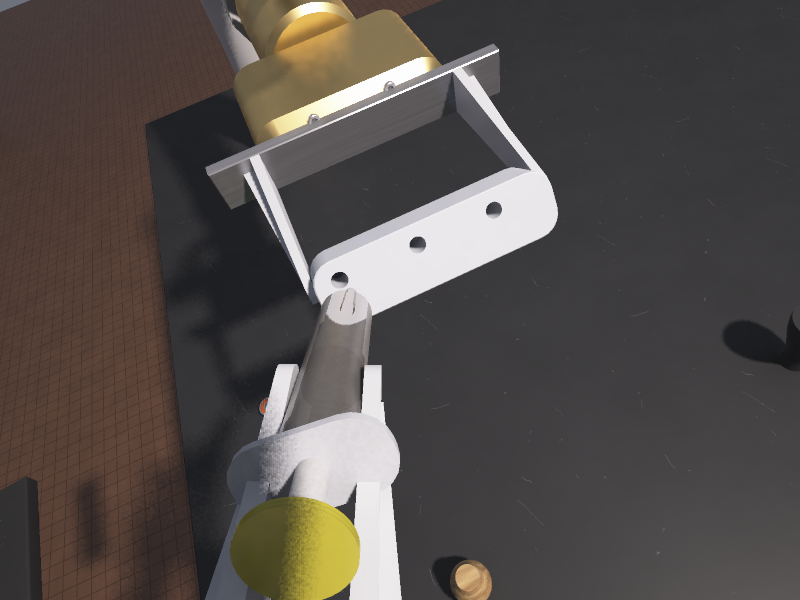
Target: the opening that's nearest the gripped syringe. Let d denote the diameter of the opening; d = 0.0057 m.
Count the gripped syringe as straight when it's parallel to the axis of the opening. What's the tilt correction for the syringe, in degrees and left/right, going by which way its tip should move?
12° left

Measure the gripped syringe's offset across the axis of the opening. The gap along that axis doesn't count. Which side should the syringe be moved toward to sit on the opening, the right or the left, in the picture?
left

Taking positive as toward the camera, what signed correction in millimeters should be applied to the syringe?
-4 mm
